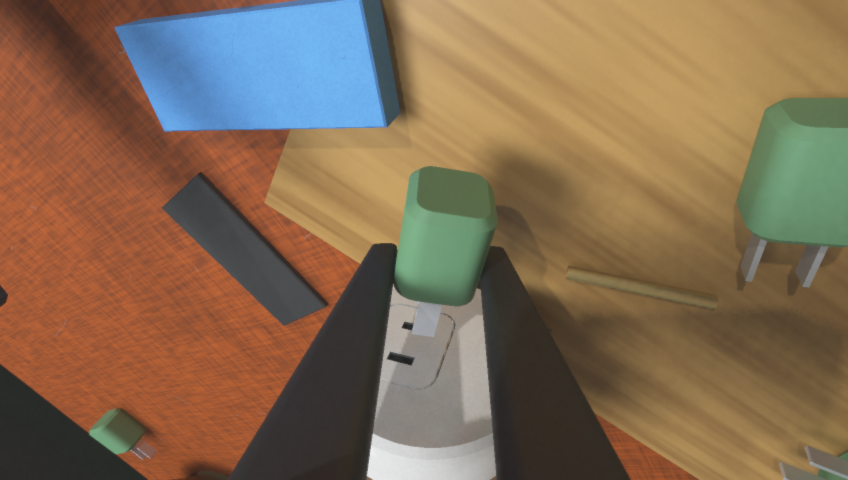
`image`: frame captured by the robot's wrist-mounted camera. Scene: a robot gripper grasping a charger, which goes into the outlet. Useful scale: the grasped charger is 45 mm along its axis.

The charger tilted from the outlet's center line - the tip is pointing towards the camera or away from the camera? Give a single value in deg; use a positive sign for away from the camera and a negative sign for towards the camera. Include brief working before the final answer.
Tip at (423, 317)
30 mm back along its center line: (441, 240)
If it were straight, that would be at (423, 237)
The difference has a component of 2.7 px towards the camera
At about 2.34 px/mm, that's 2.7 / 2.34 = 1.2 mm
Its rear end leans asin(1.2 / 30) = 2° that way, so its tip points away from the camera
So: 2
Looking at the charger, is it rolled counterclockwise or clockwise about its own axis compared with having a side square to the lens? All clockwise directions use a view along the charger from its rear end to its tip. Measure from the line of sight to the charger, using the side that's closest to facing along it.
Counterclockwise
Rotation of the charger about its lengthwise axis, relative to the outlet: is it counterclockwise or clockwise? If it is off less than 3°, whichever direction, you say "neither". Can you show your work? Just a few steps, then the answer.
Across its tip, its midline runs from (413, 316) to (434, 319)
Matched to the outlet, that would run from (413, 314) to (433, 321)
So it's rolled about 16° counterclockwise
So: Counterclockwise
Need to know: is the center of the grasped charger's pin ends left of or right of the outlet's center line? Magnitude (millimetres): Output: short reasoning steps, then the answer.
Tip at (423, 317), outlet at (407, 342)
Gap along the axis ≈ 8.2 mm
Pushed straight in, it lands at (423, 336)
Its miss has a component of 16.2 px right
Scale that way ≈ 3.27 px/mm
Offset = 16.2 / 3.27 = 5.0 mm
So: 5.0 mm right
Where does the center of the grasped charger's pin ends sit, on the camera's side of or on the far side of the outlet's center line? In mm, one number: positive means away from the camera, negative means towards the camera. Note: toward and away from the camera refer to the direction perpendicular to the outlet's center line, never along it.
2.3
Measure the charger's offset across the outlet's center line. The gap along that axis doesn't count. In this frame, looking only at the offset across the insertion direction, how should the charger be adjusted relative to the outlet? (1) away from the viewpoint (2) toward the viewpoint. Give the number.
2
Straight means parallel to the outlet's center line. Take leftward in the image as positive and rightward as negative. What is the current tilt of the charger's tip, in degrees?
9°
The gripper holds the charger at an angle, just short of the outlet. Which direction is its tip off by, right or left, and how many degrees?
Left, 9 degrees
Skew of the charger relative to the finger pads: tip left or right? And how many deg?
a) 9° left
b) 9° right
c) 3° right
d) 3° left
a
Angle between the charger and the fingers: 87°
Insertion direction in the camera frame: [0.00, 0.80, 0.61]
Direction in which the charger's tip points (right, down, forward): [-0.16, 0.76, 0.62]
